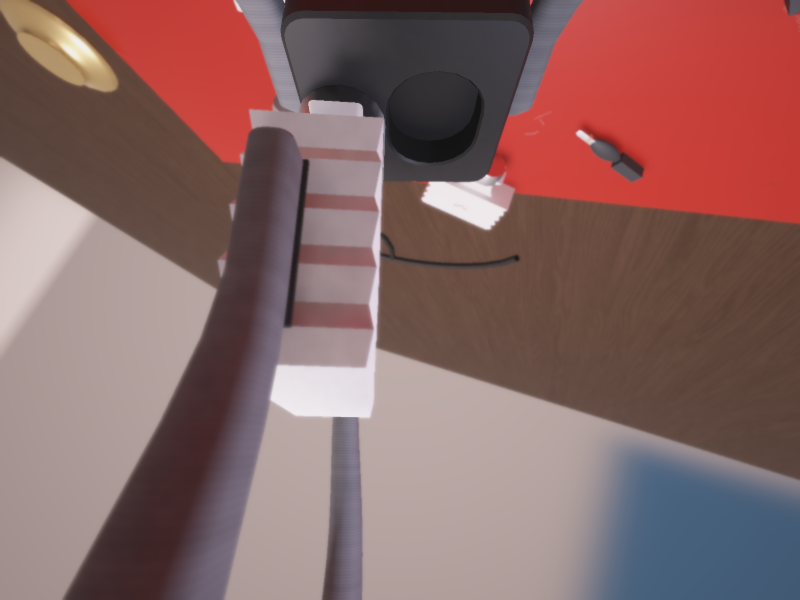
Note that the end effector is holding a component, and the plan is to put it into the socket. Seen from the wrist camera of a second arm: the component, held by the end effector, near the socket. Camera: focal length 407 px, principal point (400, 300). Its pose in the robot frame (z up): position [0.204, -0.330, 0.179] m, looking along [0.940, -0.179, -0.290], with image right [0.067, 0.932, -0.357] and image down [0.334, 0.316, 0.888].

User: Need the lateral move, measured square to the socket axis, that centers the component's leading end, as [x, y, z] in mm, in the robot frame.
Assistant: [0.3, 18.9, -6.9]
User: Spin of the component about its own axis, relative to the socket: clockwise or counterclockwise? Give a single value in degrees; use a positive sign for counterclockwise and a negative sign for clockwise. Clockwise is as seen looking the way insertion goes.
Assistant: -3
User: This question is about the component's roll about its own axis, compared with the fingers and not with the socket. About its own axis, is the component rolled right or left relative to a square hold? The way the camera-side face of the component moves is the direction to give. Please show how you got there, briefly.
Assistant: Across its tip, its midline runs from (303, 129) to (383, 133)
Square in the fingers, that would run from (304, 131) to (382, 131)
So it's rolled about 4° right
=> Right
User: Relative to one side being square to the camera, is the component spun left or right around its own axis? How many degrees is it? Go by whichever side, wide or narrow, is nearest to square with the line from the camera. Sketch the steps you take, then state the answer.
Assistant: Across its tip, its midline runs from (303, 129) to (383, 133)
Square to the camera, that would run from (303, 125) to (382, 137)
So it's rolled about 8° left
=> 8° left
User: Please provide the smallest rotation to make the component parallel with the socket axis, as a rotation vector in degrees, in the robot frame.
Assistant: [0, 2, -1]
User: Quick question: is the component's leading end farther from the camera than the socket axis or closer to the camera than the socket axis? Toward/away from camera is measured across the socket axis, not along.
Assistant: Farther
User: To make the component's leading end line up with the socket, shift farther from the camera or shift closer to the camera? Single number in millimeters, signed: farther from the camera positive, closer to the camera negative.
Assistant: -2.1
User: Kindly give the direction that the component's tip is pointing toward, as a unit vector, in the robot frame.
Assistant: [0.04, -0.34, -0.94]
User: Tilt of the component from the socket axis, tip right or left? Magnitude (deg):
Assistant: 0°
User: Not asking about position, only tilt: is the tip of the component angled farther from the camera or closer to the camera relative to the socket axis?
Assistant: Farther
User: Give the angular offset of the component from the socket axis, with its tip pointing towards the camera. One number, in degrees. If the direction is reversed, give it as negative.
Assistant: -2
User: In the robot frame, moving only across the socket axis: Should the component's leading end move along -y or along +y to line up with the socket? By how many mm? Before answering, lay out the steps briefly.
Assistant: Move right ≈ 20.0 mm, along [0.12, 0.93, -0.34]
Move farther from the camera ≈ -2.1 mm, along [0.99, -0.11, 0.04]
y: 20.0 × 0.93 + -2.1 × -0.11 = 18.8 mm
=> 18.8 mm +y
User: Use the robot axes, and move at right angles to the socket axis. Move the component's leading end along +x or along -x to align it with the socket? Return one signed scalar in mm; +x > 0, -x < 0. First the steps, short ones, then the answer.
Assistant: Move right ≈ 20.0 mm, along [0.12, 0.93, -0.34]
Move farther from the camera ≈ -2.1 mm, along [0.99, -0.11, 0.04]
x: 20.0 × 0.12 + -2.1 × 0.99 = 0.3 mm
=> +0.3
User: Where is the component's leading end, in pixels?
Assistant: (343, 131)
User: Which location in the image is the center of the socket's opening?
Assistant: (433, 125)
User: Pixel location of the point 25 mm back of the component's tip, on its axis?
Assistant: (334, 227)
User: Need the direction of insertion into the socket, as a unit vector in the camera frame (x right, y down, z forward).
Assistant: [0.02, -0.94, 0.33]
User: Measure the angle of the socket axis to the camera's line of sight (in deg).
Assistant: 47
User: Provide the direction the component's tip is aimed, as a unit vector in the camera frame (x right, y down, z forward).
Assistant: [0.02, -0.93, 0.37]
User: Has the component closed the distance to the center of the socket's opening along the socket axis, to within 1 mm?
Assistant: Yes
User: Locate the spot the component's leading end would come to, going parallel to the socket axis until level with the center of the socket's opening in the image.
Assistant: (343, 128)
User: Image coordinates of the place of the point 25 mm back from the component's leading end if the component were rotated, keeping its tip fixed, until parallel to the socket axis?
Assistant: (336, 230)
